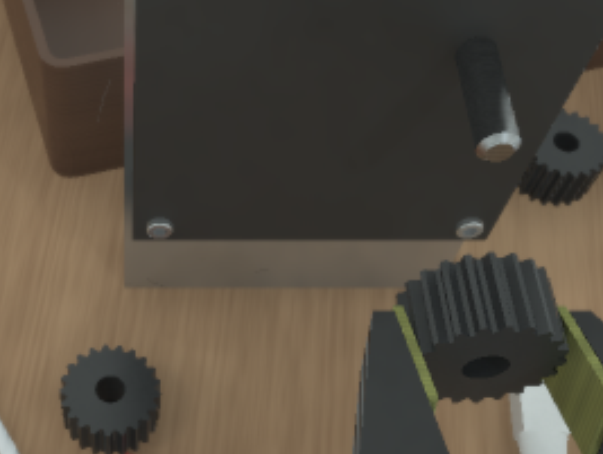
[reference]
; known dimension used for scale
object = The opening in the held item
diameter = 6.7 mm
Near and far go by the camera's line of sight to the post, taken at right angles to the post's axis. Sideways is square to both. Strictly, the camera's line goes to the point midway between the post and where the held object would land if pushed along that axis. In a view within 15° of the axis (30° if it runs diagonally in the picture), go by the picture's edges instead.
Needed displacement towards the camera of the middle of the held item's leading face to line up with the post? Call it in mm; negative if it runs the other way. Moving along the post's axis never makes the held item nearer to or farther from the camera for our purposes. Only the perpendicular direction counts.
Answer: 8.1
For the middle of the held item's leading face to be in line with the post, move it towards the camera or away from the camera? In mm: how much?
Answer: 8.1 mm towards
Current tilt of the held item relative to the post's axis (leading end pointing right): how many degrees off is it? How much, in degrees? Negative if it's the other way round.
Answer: -1
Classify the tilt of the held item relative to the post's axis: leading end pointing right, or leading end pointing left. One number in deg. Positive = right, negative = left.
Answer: -1
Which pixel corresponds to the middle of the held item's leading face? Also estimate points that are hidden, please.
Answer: [470, 296]
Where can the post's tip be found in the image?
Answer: [499, 152]
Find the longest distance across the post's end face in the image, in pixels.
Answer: 30
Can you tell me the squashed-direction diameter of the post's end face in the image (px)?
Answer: 17
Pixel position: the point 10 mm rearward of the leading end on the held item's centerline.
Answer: [482, 353]
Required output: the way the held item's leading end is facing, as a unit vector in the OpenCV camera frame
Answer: [0.00, -0.86, 0.51]
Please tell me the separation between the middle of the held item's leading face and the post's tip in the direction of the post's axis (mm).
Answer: 18.6
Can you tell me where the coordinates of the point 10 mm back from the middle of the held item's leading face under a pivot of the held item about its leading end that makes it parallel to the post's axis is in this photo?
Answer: [481, 354]
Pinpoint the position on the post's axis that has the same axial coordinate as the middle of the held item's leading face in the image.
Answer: [524, 255]
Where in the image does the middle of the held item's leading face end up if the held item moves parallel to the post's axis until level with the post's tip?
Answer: [450, 197]
